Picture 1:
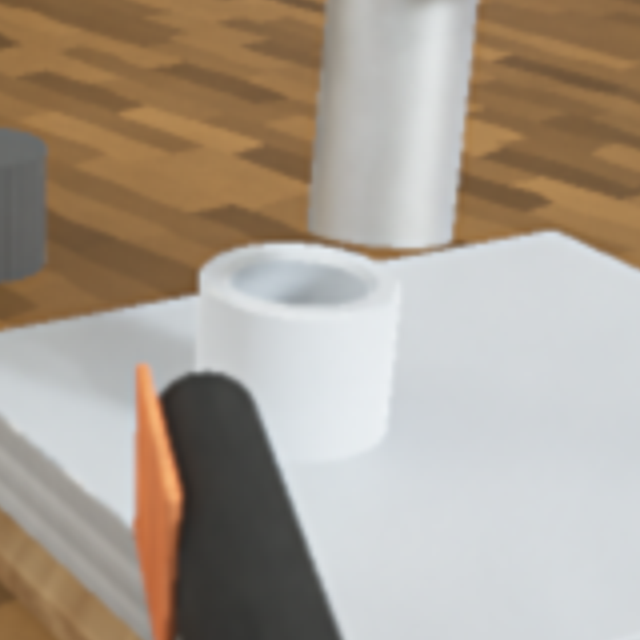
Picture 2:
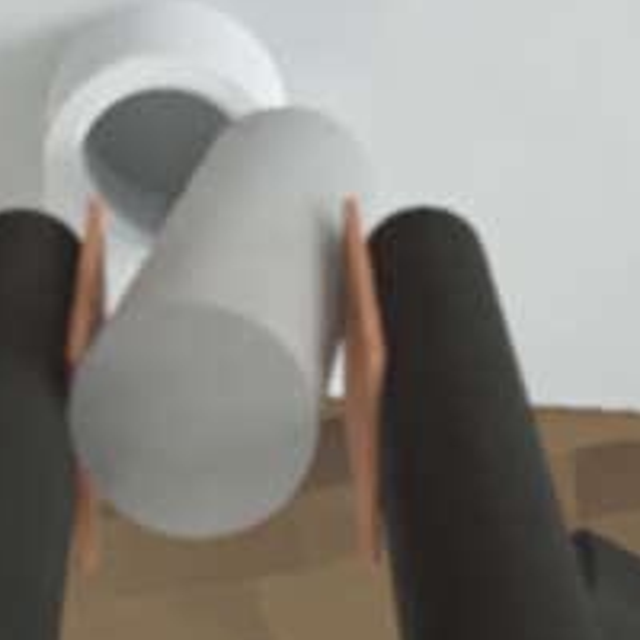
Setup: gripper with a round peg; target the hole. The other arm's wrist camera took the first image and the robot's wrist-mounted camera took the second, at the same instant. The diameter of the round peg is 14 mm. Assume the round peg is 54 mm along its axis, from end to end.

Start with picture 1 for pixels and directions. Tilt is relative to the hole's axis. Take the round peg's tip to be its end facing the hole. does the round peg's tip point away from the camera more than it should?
no
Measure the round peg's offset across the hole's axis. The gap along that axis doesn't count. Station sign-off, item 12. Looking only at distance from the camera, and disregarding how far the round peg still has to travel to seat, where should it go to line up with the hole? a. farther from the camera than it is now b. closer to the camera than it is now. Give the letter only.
a
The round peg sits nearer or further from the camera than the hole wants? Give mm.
Nearer, 6.6 mm.
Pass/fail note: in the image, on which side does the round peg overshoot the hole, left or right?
Right
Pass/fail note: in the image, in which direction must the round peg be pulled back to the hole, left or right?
Left
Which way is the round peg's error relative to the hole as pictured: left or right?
Right
